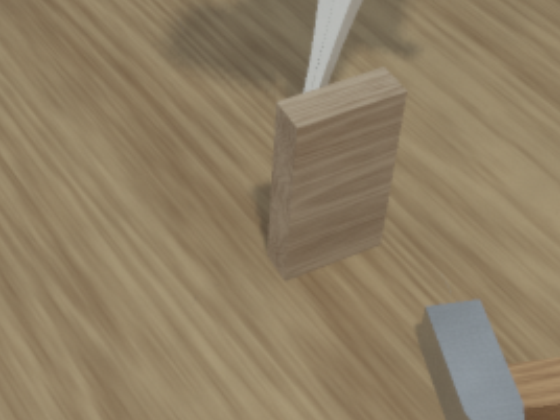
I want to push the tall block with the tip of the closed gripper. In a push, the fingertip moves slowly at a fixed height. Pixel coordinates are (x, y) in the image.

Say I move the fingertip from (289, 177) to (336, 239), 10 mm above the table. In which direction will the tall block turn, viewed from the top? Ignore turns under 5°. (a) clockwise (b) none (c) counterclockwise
a
